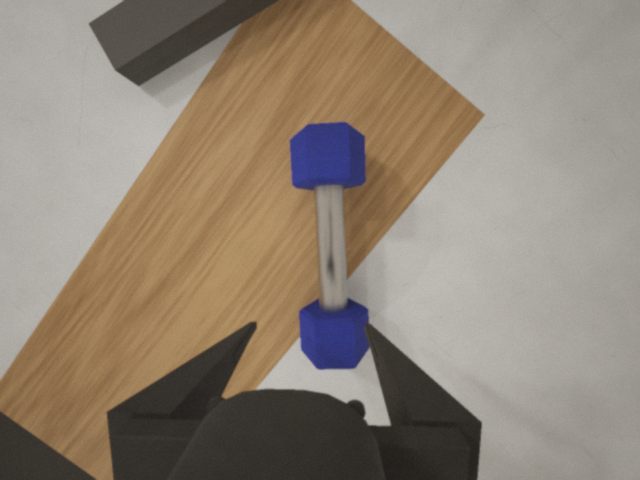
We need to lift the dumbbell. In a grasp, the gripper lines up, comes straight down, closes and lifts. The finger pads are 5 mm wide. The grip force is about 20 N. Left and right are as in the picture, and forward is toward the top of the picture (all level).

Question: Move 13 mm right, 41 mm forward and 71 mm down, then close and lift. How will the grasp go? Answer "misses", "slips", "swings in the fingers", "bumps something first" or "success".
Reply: success

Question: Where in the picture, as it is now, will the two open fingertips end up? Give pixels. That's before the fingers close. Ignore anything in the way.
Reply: (293, 244) and (367, 244)

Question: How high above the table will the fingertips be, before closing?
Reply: 11 mm

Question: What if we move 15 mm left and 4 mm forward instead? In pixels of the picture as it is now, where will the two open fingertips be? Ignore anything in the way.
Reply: (231, 318) and (338, 320)
